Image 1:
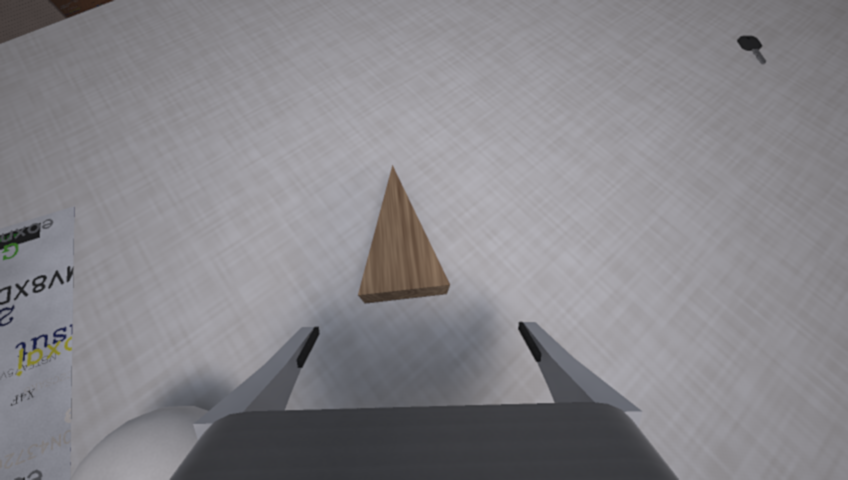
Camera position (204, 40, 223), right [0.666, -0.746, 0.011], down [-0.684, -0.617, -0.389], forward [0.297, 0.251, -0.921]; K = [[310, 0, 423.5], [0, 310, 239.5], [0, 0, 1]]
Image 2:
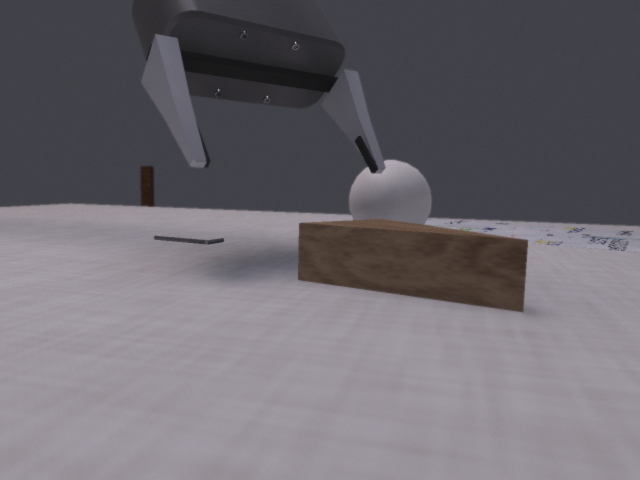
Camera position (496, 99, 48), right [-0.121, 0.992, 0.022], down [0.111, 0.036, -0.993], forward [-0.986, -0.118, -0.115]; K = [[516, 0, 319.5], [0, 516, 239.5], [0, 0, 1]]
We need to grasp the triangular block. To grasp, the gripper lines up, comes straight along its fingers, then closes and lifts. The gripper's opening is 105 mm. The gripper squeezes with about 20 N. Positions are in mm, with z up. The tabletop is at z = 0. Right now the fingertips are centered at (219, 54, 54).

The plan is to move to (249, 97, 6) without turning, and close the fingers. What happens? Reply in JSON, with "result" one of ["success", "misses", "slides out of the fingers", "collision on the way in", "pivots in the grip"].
{"result": "success"}

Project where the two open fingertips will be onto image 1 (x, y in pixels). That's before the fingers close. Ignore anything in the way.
(331, 266) and (474, 264)

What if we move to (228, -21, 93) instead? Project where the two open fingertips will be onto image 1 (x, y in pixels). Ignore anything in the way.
(446, 443) and (735, 434)

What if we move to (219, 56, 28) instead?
(330, 332) and (503, 328)

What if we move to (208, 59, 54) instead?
(296, 340) and (497, 335)

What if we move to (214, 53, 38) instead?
(321, 342) and (505, 337)

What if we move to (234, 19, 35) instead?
(391, 356) and (574, 352)

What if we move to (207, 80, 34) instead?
(284, 320) and (460, 316)

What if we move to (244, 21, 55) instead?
(398, 337) and (597, 332)
